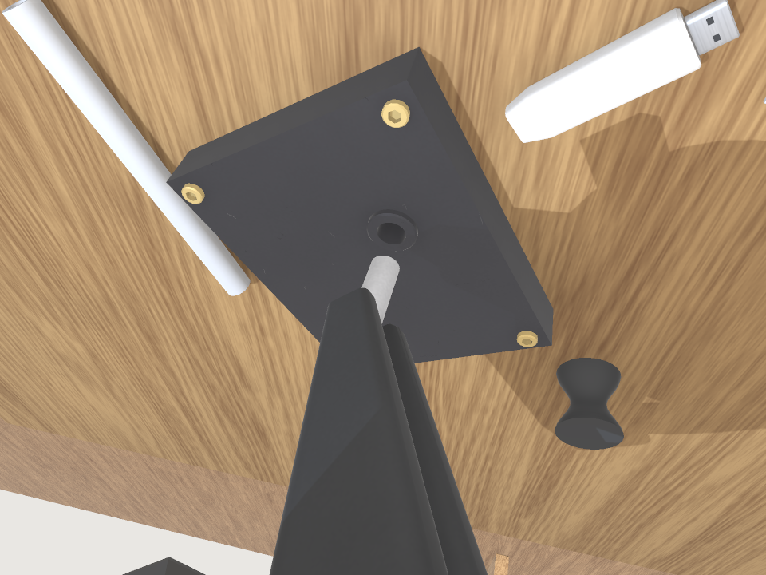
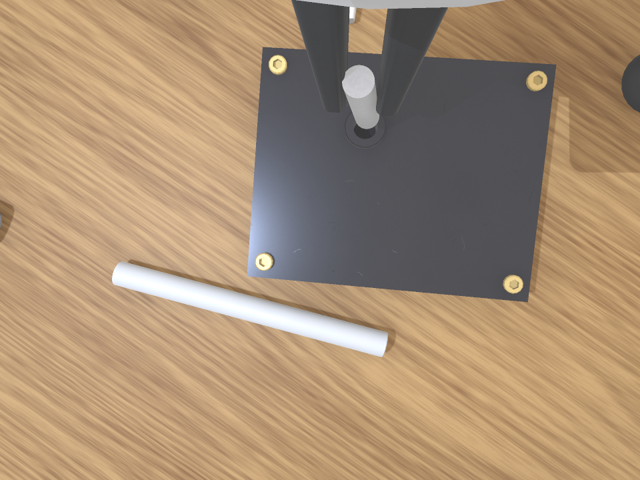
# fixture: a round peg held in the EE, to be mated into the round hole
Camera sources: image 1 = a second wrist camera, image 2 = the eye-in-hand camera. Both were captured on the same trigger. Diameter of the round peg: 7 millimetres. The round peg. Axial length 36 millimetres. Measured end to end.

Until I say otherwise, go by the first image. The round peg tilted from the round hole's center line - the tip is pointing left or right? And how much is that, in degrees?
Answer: Right, 2°
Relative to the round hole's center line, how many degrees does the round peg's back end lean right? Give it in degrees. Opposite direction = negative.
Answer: -2
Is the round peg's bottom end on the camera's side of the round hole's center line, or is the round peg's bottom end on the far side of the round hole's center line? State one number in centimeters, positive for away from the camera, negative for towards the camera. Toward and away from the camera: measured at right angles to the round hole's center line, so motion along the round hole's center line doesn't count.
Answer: -0.06
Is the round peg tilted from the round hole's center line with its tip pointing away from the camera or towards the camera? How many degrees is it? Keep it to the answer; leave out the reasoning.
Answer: Away, 4°
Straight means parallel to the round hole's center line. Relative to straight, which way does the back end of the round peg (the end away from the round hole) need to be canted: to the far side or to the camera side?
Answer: Far side
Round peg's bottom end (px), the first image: [385, 266]
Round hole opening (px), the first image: [391, 233]
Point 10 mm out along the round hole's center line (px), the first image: [382, 262]
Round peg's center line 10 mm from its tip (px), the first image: [375, 295]
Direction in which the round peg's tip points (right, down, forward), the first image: [0.24, -0.69, 0.69]
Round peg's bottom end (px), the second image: [367, 116]
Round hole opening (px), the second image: [365, 126]
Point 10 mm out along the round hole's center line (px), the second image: [366, 121]
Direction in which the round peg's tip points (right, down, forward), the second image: [0.15, -0.05, 0.99]
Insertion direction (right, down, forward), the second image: [0.07, -0.08, 0.99]
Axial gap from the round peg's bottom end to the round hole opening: 1.16 cm
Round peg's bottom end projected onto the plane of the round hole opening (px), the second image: [366, 123]
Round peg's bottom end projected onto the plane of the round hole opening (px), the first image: [395, 233]
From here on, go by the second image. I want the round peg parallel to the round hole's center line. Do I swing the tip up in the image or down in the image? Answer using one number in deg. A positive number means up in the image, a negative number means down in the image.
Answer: 2
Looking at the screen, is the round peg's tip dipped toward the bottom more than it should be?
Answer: Yes
